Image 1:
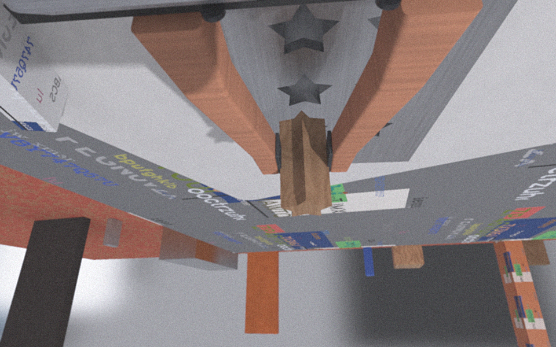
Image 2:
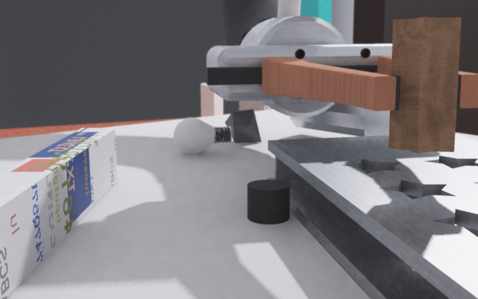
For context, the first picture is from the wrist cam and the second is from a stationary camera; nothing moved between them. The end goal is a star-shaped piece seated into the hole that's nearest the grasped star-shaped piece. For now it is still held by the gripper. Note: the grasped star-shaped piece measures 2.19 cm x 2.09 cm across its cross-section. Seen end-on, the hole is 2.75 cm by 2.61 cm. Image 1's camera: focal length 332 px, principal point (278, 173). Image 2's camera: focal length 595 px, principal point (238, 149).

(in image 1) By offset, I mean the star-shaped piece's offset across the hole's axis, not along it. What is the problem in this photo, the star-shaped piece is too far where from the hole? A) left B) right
A

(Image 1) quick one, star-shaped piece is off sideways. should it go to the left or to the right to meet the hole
to the right

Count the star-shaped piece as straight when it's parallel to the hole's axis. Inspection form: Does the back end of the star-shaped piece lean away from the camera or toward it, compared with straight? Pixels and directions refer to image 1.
The back end leans 3° toward the camera.

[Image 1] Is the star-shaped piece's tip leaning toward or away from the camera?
It's leaning away from the camera.

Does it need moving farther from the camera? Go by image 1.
No.

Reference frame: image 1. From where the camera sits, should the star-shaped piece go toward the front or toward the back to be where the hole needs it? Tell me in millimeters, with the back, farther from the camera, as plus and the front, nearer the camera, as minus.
-4 mm

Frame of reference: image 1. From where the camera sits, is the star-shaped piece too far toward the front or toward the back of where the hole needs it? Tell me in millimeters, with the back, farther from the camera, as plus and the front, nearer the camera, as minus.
+4 mm
